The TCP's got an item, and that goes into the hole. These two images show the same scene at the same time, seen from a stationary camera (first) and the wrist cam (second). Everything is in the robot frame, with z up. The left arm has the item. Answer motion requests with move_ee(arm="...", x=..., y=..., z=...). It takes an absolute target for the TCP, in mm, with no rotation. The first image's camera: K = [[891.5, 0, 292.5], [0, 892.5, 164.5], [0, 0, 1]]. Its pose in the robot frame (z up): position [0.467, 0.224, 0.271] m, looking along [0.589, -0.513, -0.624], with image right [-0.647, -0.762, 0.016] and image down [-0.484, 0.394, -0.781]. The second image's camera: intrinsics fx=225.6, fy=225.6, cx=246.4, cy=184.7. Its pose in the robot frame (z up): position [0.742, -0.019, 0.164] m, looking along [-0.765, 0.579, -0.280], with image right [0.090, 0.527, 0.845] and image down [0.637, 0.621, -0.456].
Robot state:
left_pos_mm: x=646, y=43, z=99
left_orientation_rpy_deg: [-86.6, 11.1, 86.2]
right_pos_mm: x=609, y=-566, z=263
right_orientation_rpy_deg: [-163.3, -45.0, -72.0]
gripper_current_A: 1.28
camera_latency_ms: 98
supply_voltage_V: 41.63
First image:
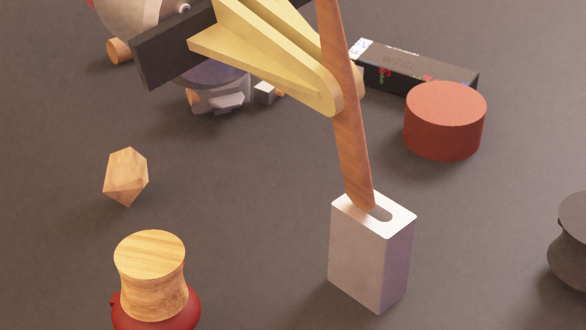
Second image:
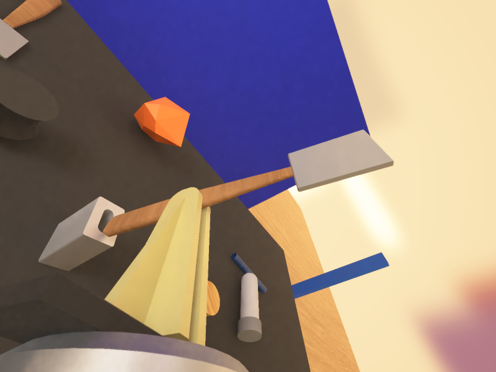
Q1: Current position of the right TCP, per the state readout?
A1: x=609, y=-566, z=263
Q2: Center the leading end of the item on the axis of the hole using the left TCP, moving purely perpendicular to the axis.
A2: move_ee(arm="left", x=642, y=41, z=99)
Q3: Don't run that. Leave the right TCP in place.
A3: move_ee(arm="right", x=609, y=-566, z=263)
